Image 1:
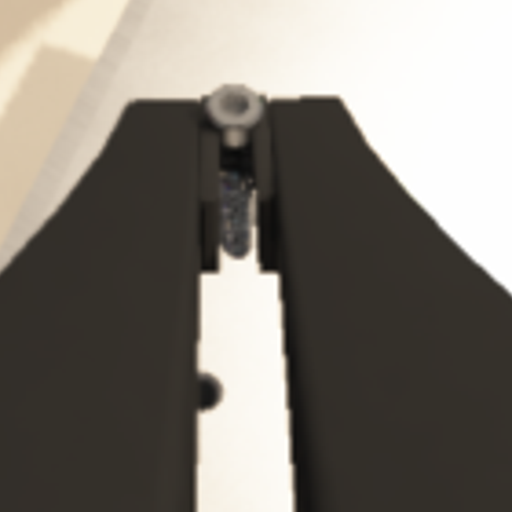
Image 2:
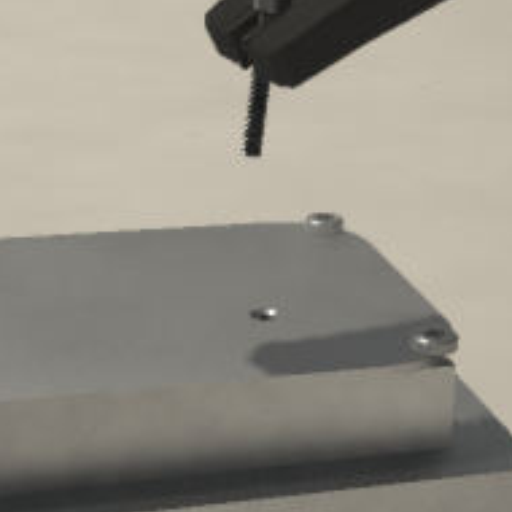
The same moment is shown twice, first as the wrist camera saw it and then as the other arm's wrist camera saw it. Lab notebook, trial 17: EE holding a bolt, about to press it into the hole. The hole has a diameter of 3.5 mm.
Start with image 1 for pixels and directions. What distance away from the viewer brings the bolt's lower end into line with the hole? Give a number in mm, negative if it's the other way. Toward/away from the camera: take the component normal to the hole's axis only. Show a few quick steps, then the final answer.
Image 1: tip at (238,246), hole at (201,391)
Image 2: tip at (250,155), hole at (263,314)
Let g be the gap along the axis, d the offset away from image 1's camera, and s the offset to the right in image 1
s ≈ 1.5 mm
In image 1 it looks 13.1 mm out along the axis: 0.49 g + 0.87 d - 0.01 s = 13.1
In image 2 it looks 22.6 mm out along the axis: 0.93 g - 0.15 d + 0.32 s = 22.6
Solving: g = 24.0 mm, d = 1.5 mm
Final answer: -1.5

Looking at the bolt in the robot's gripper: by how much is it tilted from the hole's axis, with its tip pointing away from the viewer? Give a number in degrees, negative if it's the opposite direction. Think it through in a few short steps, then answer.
Tip at (238,246)
20 mm back along its center line: (234,126)
If it were straight, that would be at (258,111)
The difference has a component of 17.6 px toward the viewer
At about 9.39 px/mm, that's 17.6 / 9.39 = 1.9 mm
Its upper end leans asin(1.9 / 20) = 5° that way, so its tip points away from the viewer
Final answer: 5
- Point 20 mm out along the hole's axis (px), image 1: (216,281)
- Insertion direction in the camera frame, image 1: [-0.06, 0.73, 0.68]
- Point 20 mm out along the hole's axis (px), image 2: (264,183)
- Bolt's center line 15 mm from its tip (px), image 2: (264,50)
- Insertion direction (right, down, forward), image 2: [-0.03, 0.91, 0.41]
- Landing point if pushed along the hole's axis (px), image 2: (249,312)
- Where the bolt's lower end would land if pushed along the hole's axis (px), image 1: (218,380)
